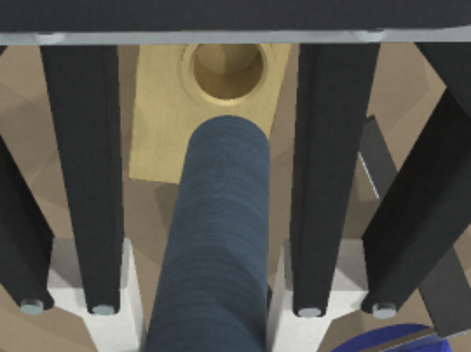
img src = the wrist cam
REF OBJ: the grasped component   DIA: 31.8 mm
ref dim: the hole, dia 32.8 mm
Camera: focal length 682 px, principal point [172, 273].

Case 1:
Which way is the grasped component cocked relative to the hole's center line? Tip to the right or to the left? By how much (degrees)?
right, 4 degrees
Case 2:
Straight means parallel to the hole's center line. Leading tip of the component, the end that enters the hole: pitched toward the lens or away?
Away
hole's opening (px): [228, 69]
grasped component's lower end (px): [228, 153]
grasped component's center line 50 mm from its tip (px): [219, 230]
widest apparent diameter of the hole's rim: 71 px
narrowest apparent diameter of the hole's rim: 66 px
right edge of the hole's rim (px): [263, 67]
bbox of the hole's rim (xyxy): [193, 35, 263, 101]
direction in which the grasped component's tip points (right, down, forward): [0.12, -0.63, 0.76]
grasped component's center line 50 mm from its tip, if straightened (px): [231, 234]
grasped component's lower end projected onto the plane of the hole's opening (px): [225, 67]
